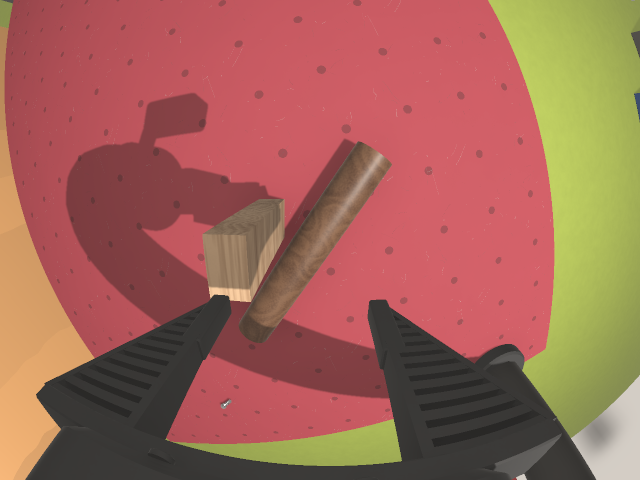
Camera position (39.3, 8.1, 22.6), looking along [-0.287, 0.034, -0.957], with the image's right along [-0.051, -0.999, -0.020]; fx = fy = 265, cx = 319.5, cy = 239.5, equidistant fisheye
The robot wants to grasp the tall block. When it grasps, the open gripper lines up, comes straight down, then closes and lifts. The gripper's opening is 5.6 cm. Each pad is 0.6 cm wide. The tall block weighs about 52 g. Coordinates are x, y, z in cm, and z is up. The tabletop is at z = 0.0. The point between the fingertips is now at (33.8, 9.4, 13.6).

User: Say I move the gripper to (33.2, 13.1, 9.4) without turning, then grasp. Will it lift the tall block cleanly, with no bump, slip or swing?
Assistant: Yes.

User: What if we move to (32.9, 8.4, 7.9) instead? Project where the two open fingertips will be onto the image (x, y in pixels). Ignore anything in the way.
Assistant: (277, 269) and (369, 270)

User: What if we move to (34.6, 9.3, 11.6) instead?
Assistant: (243, 268) and (365, 270)

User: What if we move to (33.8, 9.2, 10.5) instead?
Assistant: (253, 274) and (363, 276)

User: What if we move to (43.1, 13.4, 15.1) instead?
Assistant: (101, 89) and (233, 53)
